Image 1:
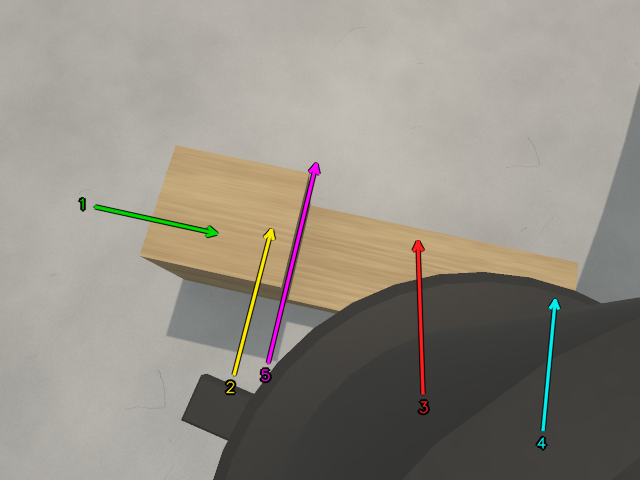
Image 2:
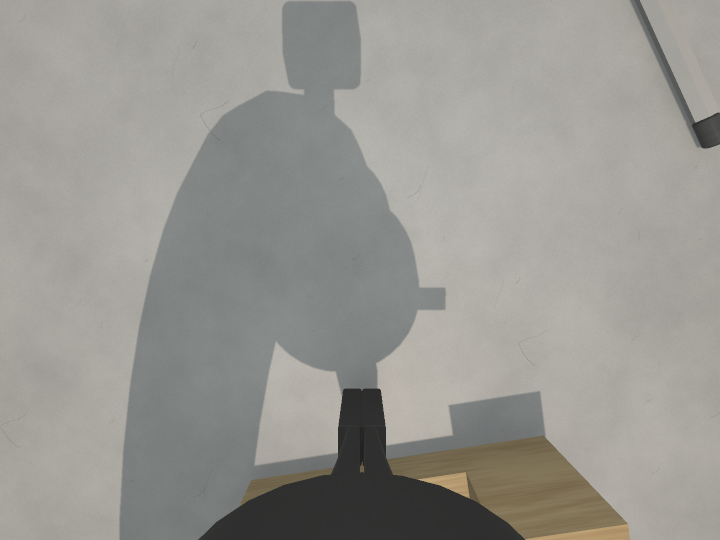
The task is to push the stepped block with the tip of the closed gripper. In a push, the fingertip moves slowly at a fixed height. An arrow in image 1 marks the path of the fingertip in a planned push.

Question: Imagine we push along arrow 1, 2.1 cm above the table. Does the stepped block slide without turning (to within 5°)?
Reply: Yes
